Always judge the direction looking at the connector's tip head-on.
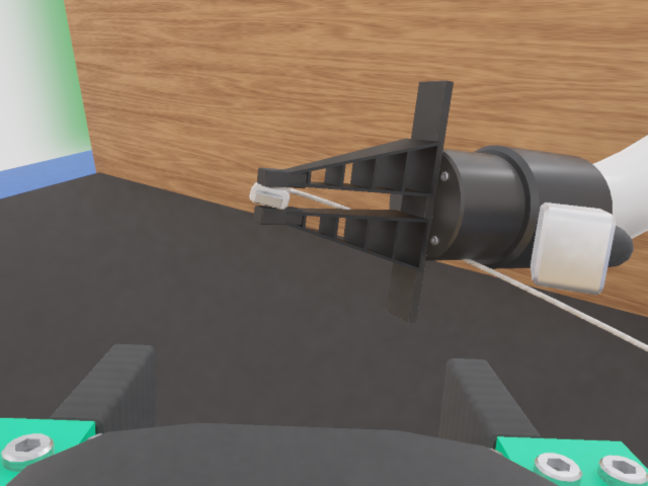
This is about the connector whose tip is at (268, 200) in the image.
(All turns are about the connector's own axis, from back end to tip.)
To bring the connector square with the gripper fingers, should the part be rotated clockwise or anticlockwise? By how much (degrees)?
Anticlockwise, 7°
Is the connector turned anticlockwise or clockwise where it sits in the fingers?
Clockwise
